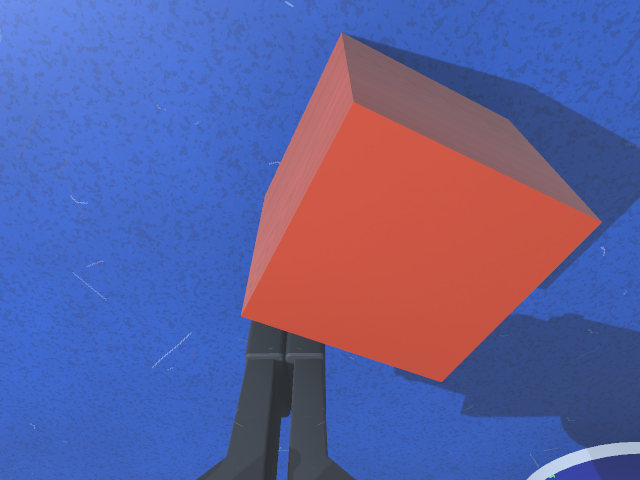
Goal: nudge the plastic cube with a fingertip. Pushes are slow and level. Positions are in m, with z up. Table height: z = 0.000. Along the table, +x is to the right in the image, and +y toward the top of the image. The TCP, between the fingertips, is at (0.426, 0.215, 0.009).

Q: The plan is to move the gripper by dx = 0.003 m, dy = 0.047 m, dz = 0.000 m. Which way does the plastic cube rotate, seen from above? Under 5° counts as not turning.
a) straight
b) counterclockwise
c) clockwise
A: c

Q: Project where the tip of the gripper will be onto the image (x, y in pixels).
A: (297, 178)

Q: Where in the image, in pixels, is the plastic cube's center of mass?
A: (391, 205)

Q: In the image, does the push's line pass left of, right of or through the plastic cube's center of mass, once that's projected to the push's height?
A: Left of it

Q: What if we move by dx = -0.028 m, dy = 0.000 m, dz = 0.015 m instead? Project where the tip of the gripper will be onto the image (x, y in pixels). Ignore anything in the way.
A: (186, 361)
